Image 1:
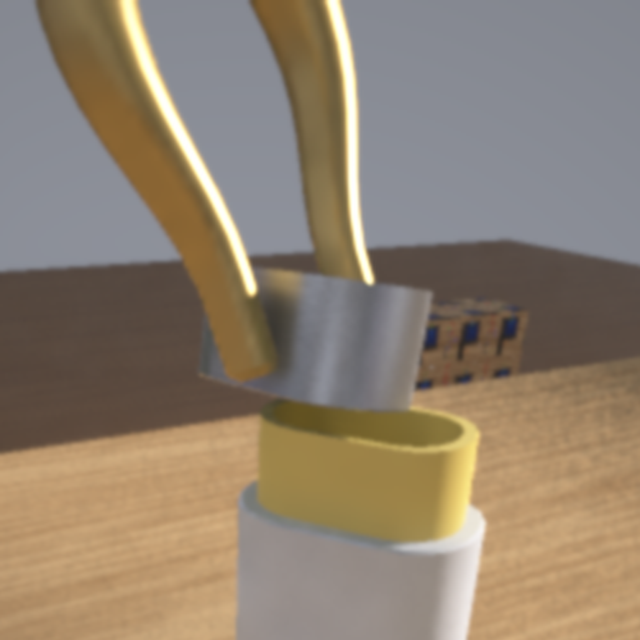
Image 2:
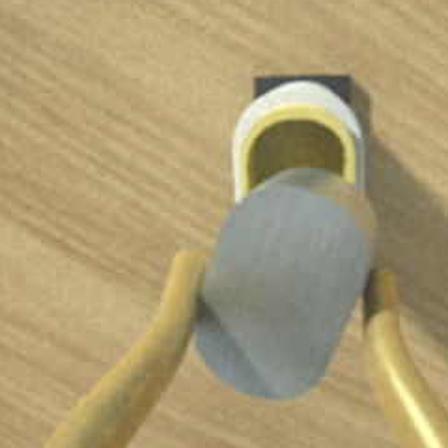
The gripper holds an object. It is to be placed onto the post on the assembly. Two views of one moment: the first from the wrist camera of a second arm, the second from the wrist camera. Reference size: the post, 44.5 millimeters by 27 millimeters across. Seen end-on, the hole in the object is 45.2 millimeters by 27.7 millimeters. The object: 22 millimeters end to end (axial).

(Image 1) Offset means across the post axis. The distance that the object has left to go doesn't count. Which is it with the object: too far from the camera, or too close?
Too far from the camera, 5.9 mm.
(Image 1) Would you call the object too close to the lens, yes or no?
No
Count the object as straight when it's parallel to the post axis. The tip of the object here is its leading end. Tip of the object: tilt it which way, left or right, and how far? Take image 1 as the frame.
5° to the right
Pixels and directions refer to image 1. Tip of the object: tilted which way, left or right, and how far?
5° to the left
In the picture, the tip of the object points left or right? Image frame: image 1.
left
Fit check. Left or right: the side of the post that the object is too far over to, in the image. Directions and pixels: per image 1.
Left
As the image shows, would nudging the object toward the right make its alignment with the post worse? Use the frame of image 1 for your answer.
No
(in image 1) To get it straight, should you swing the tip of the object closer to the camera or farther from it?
farther
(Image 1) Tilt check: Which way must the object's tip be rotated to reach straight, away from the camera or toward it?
The tip must be rotated 10° away from the camera.
